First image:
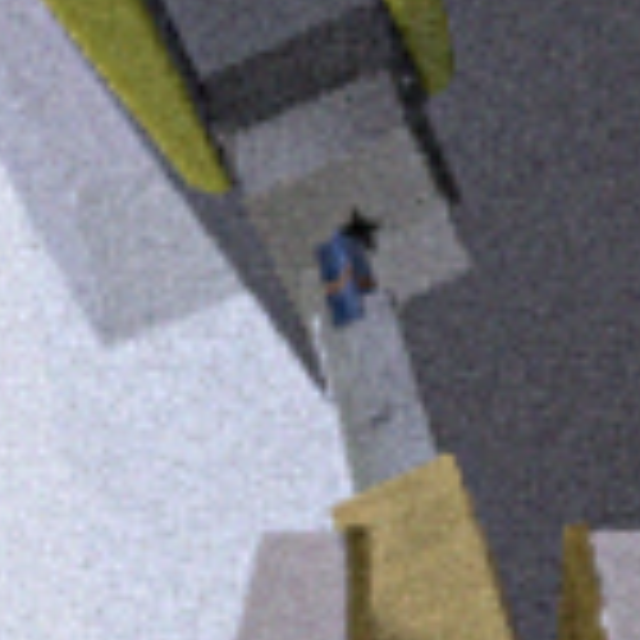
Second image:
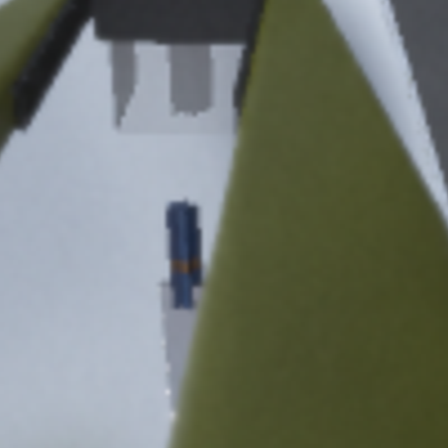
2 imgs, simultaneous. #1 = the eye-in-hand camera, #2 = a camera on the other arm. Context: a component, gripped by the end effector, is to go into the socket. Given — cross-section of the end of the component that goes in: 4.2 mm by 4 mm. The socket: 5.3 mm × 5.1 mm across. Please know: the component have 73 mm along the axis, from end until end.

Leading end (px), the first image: [338, 249]
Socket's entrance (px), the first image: [358, 234]
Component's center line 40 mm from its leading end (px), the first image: [416, 547]
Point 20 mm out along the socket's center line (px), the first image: [395, 367]
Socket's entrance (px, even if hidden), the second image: [191, 108]
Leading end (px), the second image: [181, 205]
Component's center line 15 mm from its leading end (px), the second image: [188, 311]
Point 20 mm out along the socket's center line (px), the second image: [199, 247]
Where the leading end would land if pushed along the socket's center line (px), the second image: [176, 127]
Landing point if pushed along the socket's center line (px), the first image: [322, 185]
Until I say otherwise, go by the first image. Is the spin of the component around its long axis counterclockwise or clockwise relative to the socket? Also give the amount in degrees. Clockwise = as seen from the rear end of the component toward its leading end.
Can't tell exactly from this view: probably between 11 degrees clockwise and 26 degrees counterclockwise. A closer look or another angle would help.
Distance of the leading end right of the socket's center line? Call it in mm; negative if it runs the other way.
-2.0
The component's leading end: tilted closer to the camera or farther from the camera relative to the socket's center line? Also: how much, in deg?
Farther, 5 degrees
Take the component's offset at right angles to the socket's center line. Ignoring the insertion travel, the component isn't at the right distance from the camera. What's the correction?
Move it farther from the camera.
